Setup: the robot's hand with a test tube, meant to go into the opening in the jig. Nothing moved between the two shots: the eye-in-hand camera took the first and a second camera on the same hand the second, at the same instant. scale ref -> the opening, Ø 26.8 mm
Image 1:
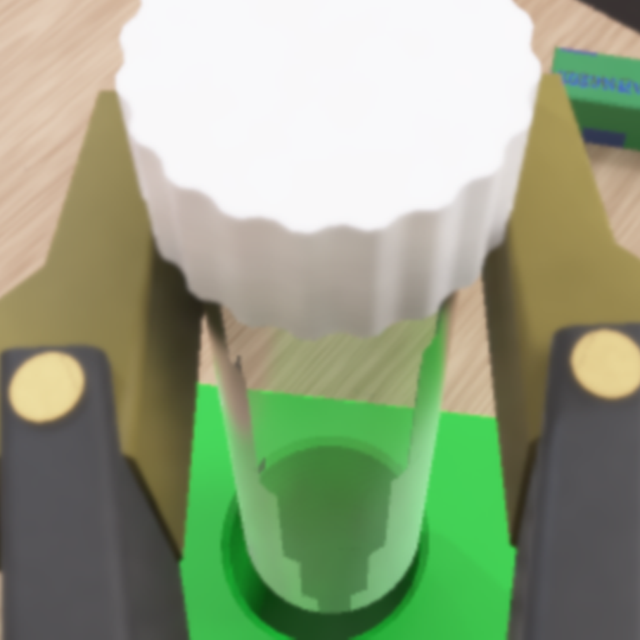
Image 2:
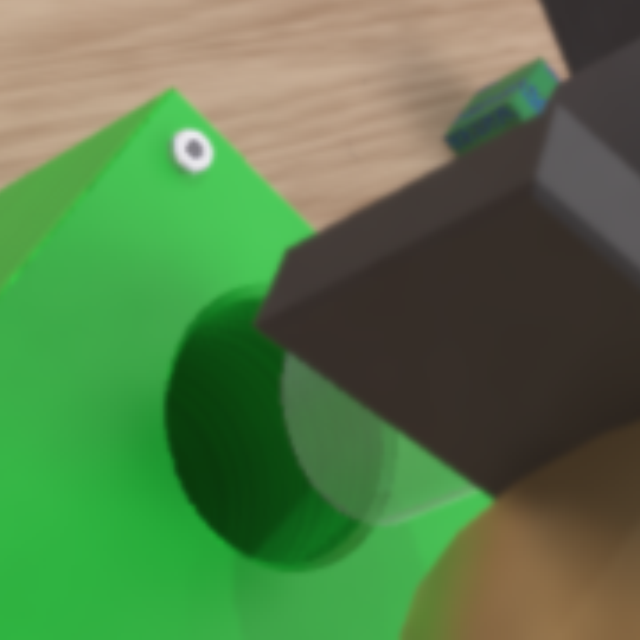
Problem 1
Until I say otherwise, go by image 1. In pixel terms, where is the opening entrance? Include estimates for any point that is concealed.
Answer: x=325, y=536
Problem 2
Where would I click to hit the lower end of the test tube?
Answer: x=332, y=521
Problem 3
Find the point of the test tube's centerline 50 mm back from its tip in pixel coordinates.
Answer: x=331, y=349
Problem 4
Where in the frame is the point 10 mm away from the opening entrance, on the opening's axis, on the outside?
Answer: x=320, y=511
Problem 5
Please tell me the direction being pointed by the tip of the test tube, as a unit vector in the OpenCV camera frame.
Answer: [-0.03, 0.64, 0.77]
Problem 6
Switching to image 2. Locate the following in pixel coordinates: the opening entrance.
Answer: x=288, y=422
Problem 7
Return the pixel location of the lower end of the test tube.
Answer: x=366, y=407
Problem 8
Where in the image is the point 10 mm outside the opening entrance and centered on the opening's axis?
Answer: x=359, y=387
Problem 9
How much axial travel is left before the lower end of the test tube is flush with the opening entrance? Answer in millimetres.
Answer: 9.9 mm
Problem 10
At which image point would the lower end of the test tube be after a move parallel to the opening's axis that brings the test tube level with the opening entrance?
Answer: x=295, y=441
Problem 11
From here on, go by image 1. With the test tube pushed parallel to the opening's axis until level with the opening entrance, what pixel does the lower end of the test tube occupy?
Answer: x=336, y=546
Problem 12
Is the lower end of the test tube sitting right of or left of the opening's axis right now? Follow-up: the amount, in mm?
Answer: Right, 1.3 mm
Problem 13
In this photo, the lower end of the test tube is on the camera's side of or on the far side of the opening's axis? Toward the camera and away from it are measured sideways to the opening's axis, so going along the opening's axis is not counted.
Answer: Camera's side
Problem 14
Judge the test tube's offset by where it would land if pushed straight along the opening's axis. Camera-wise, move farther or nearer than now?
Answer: Farther
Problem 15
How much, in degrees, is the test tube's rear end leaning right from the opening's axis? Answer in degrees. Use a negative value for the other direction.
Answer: 3
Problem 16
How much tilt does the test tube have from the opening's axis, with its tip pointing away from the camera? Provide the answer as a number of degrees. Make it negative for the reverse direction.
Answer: 1
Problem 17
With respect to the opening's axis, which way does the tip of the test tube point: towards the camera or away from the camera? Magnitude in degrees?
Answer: Away, 1°
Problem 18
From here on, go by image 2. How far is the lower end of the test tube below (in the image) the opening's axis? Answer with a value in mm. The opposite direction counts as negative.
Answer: 2.1
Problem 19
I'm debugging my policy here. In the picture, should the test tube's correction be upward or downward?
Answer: Upward
